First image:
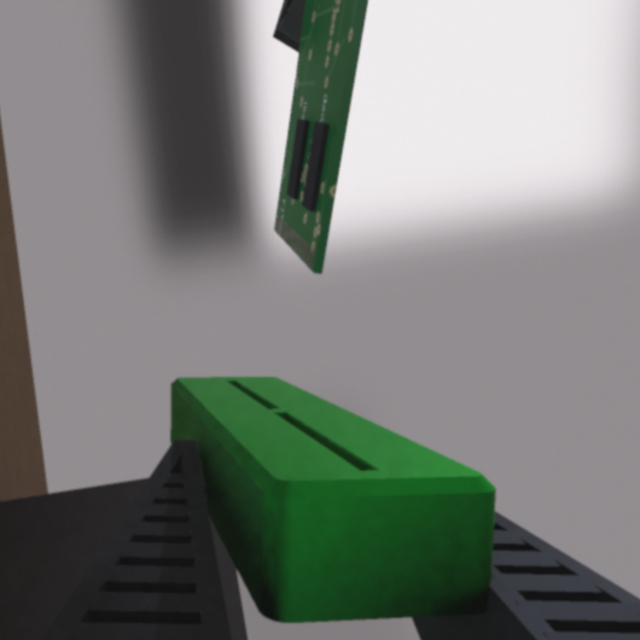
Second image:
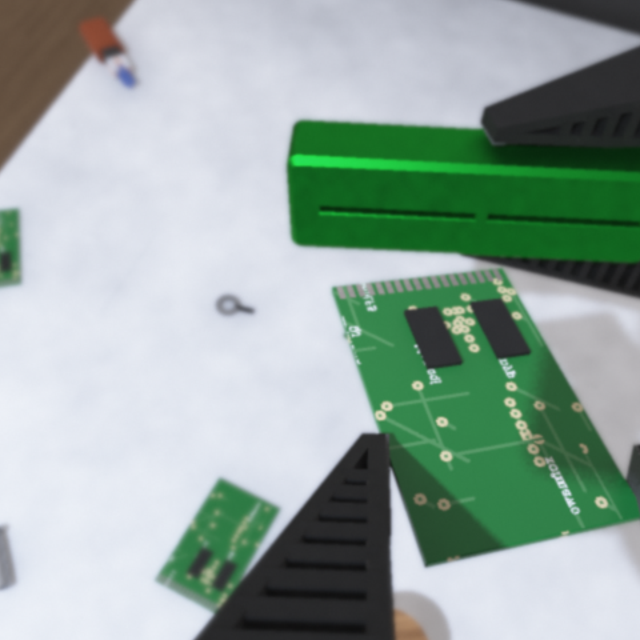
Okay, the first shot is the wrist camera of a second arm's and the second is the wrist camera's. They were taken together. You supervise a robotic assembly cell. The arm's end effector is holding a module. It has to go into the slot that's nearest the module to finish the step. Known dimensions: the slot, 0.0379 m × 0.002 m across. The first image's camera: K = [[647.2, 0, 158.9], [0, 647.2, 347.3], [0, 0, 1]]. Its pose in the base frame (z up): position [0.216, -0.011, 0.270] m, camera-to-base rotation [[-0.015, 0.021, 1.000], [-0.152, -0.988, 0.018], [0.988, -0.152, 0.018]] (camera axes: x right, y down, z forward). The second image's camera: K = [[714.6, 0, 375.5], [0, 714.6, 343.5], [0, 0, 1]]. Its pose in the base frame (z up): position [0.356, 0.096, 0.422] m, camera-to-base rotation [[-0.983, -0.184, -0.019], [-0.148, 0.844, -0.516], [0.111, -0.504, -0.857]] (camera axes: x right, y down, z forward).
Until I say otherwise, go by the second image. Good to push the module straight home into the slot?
No. Swing the module's back end 17.0° left, pivoting on its leading end. Roll it 4.1° counterclockwise, as seen from its back end. Move the module 4.6 mm left and 7.5 mm away from the camera. Then push it straight in.
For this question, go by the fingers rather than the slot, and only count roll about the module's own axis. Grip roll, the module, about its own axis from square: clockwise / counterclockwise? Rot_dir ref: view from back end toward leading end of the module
Clockwise
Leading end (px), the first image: (294, 249)
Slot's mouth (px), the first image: (249, 392)
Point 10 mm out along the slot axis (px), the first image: (250, 345)
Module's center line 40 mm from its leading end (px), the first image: (327, 31)
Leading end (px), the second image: (418, 278)
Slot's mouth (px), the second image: (398, 213)
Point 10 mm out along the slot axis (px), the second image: (397, 241)
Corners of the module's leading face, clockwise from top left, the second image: (331, 285), (501, 266), (500, 272), (331, 291)
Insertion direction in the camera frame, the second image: [0.02, -0.77, 0.64]
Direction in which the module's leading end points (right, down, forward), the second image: [-0.27, -0.73, 0.63]
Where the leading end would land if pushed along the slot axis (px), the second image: (416, 188)
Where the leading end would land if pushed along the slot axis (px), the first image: (291, 395)
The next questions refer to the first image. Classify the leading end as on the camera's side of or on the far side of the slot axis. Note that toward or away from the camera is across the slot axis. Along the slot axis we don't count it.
Camera's side
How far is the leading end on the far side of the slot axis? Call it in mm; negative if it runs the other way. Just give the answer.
-1.6
